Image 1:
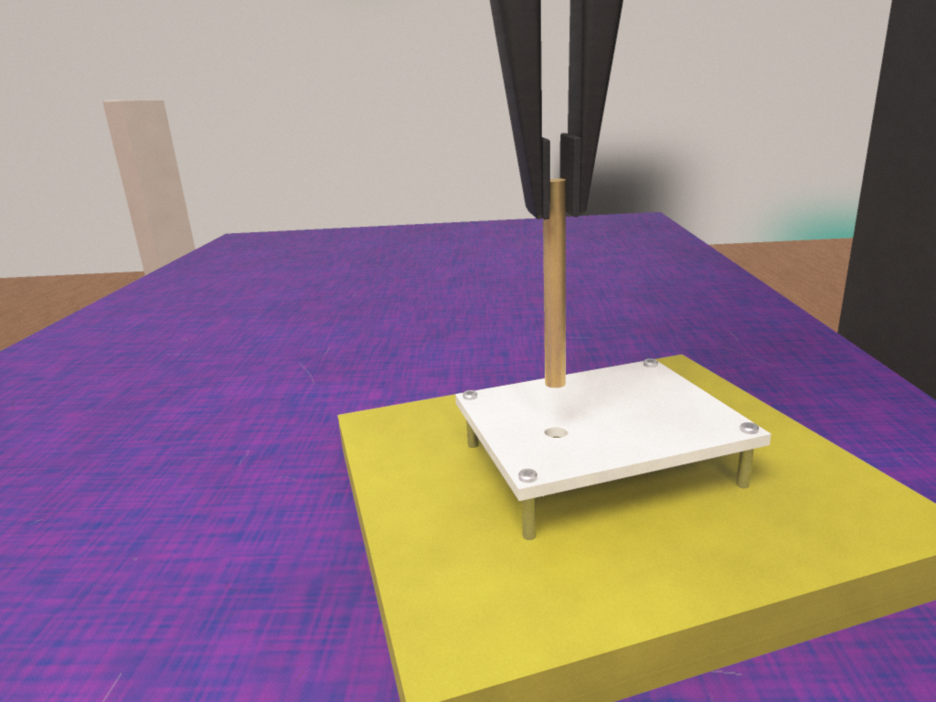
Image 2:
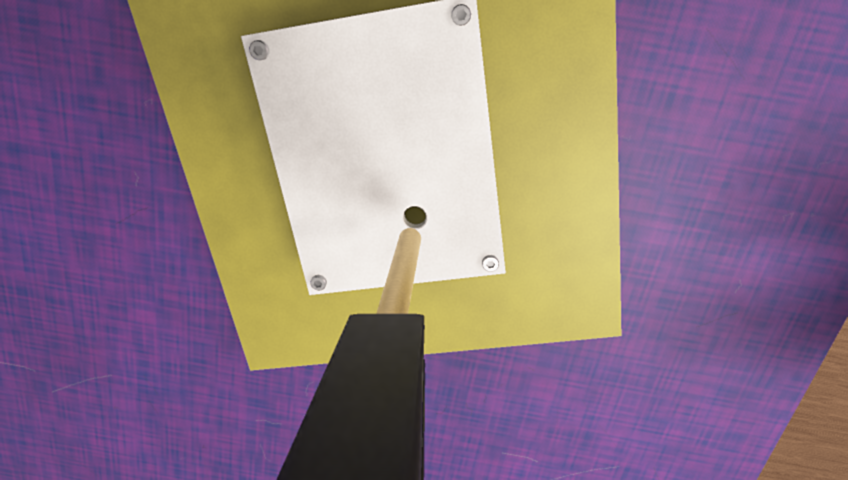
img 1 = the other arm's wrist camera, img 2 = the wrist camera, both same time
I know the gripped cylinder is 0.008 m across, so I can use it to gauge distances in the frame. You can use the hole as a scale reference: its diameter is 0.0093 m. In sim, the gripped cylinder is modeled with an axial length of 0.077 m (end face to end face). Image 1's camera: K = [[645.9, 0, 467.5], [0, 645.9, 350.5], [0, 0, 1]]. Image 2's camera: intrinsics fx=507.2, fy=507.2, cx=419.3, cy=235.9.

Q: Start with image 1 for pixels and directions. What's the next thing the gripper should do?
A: It's lined up and straight, so guide it straight in.
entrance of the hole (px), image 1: (556, 431)
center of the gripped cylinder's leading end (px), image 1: (555, 383)
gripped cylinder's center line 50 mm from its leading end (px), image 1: (554, 257)
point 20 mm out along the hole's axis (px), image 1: (556, 386)
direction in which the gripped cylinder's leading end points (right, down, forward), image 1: [0.05, 0.93, 0.36]
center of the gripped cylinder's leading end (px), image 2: (410, 238)
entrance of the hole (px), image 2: (414, 217)
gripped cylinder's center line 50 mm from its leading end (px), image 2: (393, 309)
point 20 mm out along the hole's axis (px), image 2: (410, 236)
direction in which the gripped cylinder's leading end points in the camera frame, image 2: [0.07, -0.37, 0.93]
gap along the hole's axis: 21.1 mm
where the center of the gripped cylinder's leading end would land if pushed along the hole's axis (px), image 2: (414, 218)
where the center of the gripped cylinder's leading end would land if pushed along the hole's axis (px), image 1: (555, 431)
